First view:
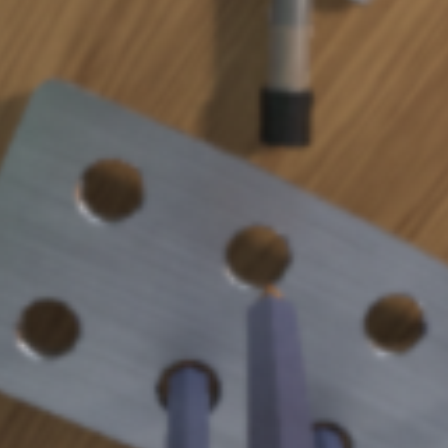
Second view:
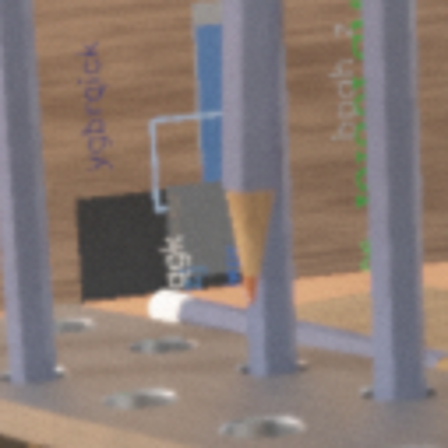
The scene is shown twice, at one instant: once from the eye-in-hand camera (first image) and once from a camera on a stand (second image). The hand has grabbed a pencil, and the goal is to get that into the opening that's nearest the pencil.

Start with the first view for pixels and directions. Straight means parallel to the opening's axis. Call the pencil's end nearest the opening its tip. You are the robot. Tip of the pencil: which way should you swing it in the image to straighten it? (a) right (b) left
b
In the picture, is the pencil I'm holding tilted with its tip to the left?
No
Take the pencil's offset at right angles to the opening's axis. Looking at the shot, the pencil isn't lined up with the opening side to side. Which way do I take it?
Left
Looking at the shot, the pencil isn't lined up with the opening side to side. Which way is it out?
Right
